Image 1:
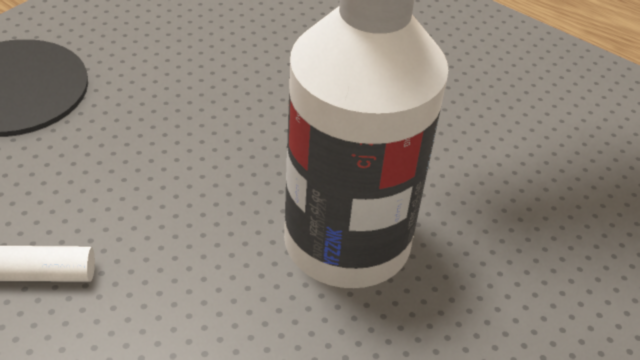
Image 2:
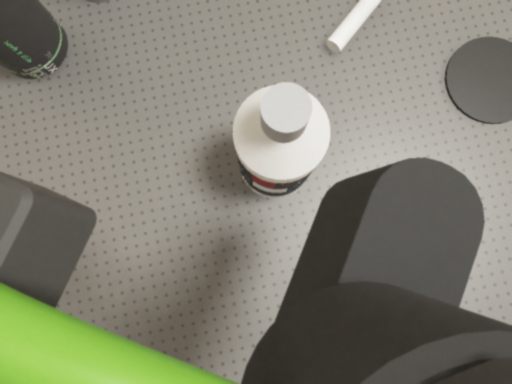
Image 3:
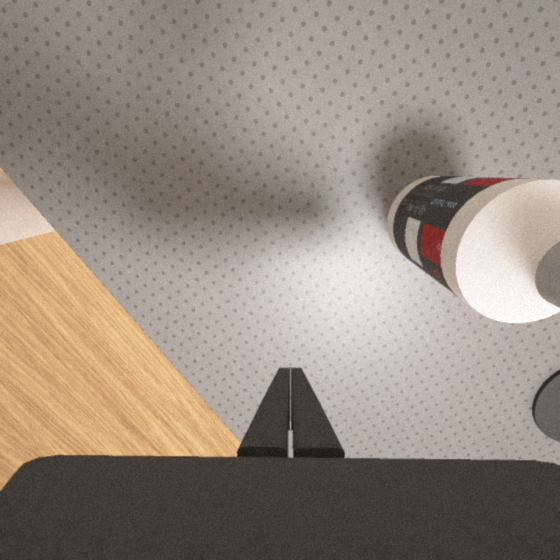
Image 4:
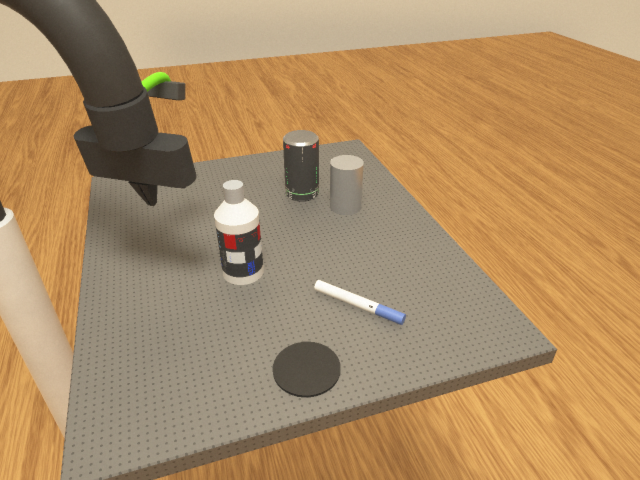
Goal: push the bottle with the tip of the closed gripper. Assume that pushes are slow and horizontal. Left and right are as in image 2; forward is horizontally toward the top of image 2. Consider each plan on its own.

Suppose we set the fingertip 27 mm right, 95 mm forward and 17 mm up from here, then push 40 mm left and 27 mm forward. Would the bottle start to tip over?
Yes.

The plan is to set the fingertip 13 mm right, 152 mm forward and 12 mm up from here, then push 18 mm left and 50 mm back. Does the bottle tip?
Yes.

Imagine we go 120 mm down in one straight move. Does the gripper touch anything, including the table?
No
